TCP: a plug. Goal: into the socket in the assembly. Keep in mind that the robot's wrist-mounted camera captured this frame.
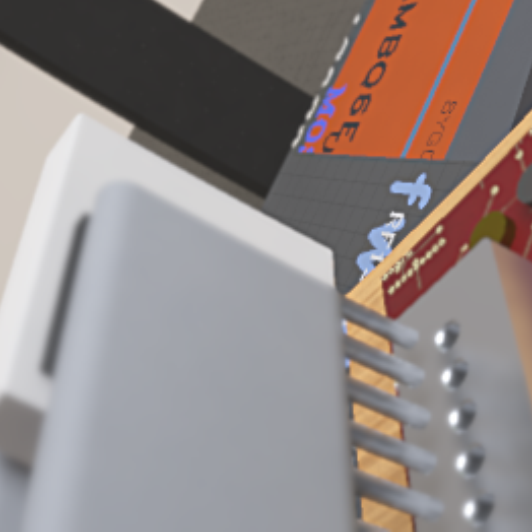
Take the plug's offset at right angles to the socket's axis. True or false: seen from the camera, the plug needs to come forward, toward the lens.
True
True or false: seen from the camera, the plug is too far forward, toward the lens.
False
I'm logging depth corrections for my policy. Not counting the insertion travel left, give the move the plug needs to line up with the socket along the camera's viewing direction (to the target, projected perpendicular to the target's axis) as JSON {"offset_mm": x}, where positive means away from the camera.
{"offset_mm": -1.9}
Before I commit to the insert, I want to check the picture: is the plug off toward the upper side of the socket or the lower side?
It's off toward the lower side in the picture.
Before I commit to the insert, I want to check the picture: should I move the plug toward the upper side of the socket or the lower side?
Move it toward the upper side in the picture.
